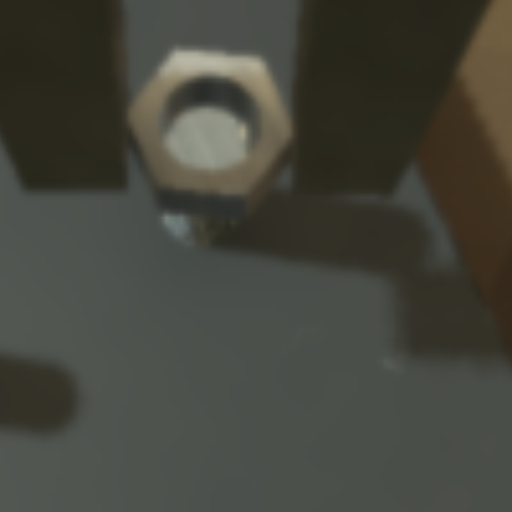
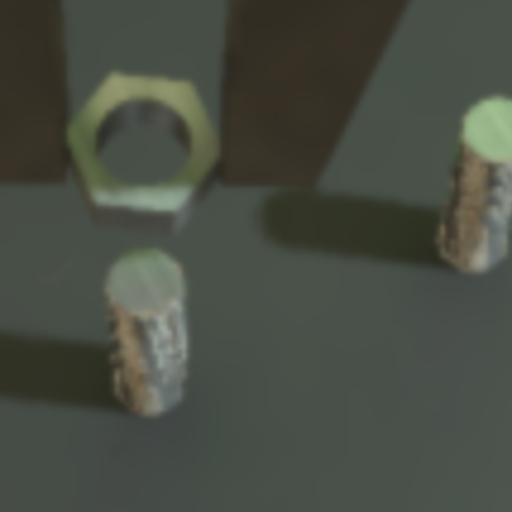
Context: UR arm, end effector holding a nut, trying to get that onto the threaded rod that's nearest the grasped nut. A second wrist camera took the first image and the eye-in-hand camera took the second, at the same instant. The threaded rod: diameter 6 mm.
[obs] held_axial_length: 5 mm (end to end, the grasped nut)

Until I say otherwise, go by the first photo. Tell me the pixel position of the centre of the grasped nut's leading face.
(210, 151)

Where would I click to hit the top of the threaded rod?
(207, 144)

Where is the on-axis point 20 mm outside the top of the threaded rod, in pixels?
(218, 61)

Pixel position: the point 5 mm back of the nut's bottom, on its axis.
(210, 122)

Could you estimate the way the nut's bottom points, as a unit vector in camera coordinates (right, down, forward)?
[-0.04, 0.29, 0.96]

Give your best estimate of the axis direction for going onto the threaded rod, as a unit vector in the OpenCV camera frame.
[-0.08, 0.18, 0.98]

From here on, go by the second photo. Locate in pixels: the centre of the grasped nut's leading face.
(143, 169)

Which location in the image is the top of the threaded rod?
(144, 281)

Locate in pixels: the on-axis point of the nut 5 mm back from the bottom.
(143, 142)

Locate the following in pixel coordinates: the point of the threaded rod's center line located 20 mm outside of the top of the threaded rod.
(136, 153)

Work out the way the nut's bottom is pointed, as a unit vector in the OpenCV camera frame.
[-0.04, 0.29, 0.96]

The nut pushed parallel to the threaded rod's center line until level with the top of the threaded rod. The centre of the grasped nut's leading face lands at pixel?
(147, 239)

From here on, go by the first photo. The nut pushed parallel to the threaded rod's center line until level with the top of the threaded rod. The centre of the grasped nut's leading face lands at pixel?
(204, 192)

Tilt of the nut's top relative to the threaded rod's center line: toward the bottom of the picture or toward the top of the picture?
up

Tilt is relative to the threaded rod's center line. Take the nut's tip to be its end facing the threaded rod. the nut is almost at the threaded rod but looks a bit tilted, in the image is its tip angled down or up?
its tip is angled down.

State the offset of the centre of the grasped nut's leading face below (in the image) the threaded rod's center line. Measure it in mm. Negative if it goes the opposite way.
+3.5

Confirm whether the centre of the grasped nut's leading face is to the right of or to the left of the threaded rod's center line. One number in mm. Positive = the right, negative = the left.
-0.2

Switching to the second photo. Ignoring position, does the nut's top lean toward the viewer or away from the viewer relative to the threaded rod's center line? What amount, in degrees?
6.9° toward
